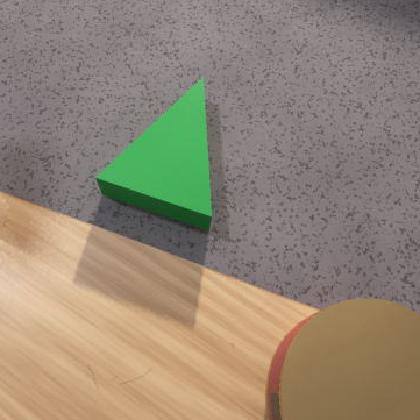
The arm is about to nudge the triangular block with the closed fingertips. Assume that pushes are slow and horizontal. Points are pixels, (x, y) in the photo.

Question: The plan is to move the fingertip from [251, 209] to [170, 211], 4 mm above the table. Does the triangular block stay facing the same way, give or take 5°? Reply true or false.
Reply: false
